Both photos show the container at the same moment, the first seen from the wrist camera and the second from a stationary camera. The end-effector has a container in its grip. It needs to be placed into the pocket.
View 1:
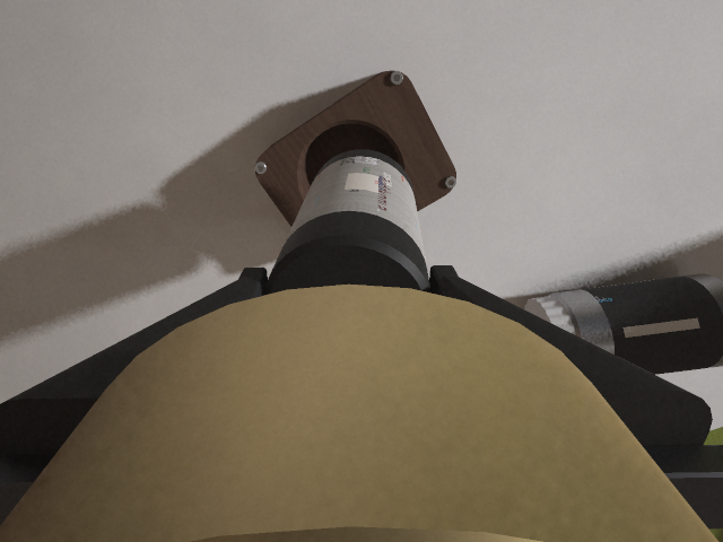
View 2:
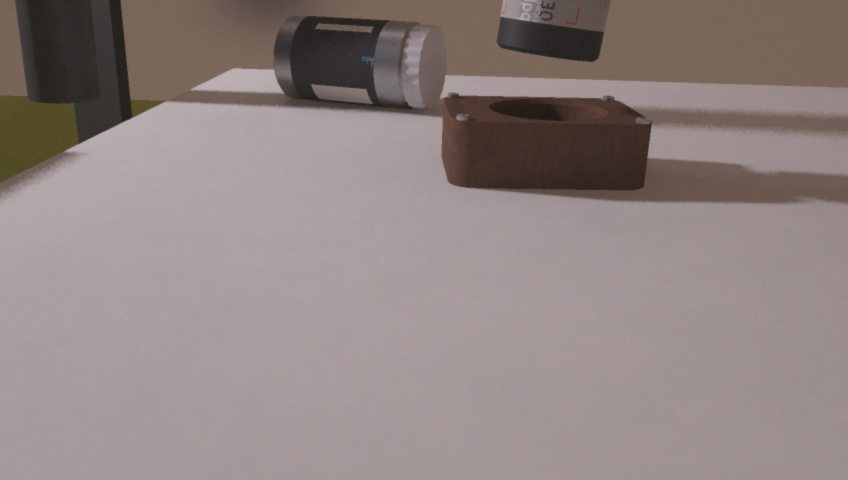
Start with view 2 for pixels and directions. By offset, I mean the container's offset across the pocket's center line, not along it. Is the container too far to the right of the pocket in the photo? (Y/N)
N
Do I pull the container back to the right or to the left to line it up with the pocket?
right
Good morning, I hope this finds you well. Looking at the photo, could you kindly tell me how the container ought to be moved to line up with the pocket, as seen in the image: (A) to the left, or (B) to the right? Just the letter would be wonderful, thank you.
B
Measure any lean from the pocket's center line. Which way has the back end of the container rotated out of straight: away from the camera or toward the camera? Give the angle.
Away from the camera, 3°
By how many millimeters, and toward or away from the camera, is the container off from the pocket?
7.3 mm away from the camera.
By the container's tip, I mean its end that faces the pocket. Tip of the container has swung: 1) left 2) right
1
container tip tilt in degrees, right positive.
-6
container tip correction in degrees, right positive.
6
